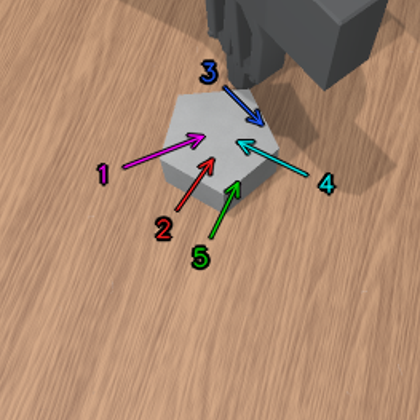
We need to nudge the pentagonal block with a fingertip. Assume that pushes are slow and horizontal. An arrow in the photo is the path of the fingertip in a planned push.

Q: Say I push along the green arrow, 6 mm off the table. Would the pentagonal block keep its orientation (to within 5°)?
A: No

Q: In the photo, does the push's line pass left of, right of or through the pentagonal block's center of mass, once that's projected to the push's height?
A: Right of it

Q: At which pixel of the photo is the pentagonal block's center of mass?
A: [218, 148]

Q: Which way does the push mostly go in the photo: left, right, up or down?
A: up

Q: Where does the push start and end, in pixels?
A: From [210, 237] to [237, 183]
